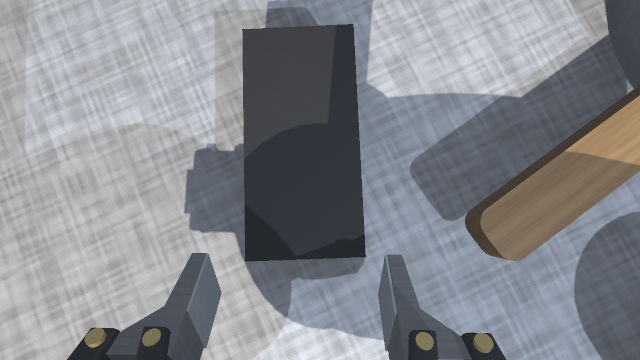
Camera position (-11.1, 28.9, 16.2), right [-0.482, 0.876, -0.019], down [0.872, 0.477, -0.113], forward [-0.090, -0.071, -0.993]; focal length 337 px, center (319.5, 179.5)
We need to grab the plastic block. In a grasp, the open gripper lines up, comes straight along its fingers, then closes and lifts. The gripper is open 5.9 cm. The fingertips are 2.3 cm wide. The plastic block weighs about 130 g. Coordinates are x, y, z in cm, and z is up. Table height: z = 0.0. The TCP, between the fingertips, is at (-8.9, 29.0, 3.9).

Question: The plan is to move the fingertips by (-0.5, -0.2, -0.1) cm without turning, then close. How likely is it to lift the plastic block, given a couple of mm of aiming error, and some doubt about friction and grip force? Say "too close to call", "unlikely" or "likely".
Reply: too close to call

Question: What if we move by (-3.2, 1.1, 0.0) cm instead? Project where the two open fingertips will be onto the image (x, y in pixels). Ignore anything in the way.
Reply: (284, 210) and (448, 211)

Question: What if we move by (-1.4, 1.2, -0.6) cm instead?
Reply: (267, 254) and (425, 255)

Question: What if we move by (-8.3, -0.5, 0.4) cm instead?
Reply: (316, 67) and (477, 67)
